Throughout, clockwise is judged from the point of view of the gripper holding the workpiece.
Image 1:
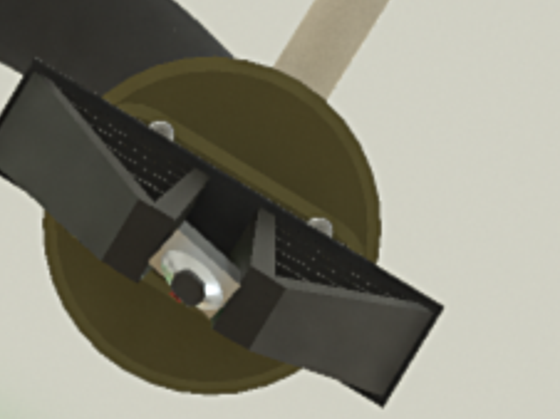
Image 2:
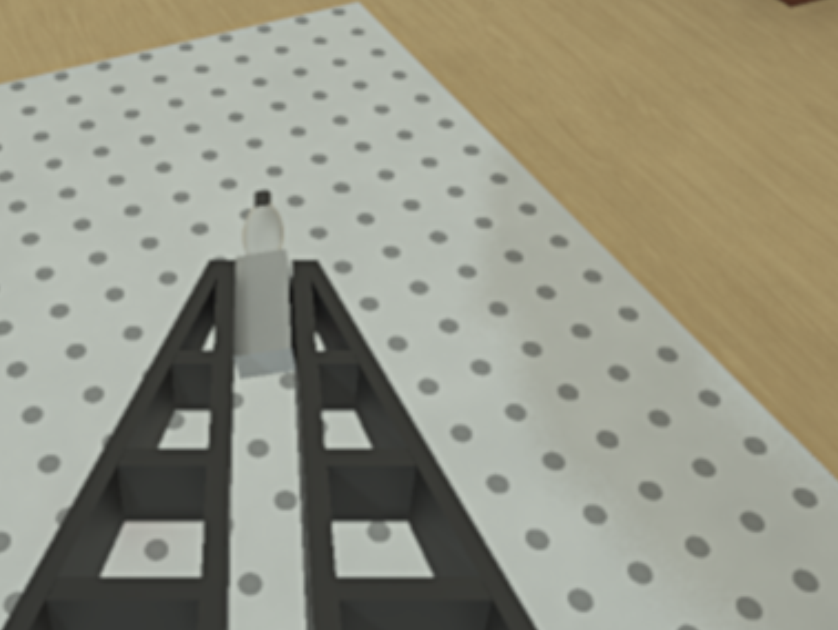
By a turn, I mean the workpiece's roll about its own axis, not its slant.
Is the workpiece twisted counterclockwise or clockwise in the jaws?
Counterclockwise

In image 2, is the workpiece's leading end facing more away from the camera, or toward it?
Away
